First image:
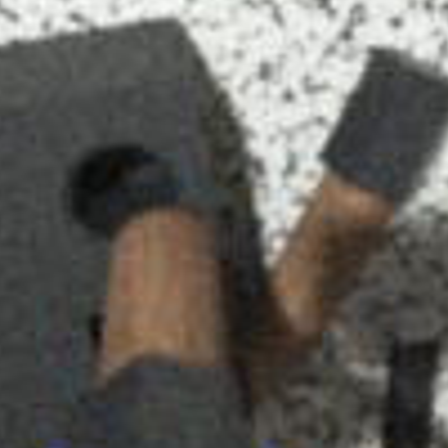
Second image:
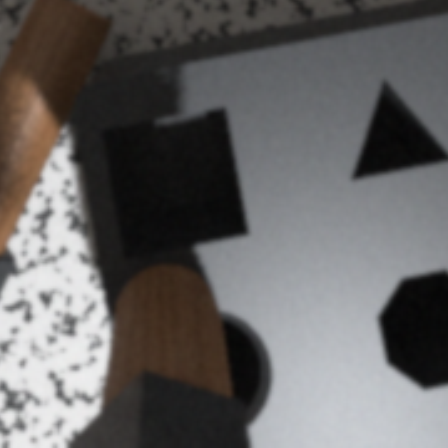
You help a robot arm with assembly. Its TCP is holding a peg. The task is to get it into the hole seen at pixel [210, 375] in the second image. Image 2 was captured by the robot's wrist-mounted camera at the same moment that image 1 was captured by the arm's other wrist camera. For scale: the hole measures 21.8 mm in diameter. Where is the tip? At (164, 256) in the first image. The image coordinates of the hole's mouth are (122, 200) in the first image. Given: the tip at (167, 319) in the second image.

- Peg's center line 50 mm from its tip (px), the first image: (163, 381)
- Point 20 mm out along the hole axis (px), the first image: (117, 238)
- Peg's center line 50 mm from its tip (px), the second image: (166, 428)
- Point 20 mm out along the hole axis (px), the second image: (214, 417)
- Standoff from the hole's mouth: 2.6 mm
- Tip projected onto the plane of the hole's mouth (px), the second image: (167, 315)
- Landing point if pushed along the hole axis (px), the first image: (164, 251)

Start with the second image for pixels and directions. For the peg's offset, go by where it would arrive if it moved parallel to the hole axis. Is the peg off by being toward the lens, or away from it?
Toward the lens, 12.3 mm.

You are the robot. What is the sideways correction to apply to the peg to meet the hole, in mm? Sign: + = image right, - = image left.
+8.2 mm

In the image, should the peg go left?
No

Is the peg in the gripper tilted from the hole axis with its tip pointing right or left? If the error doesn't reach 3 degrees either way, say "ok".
ok
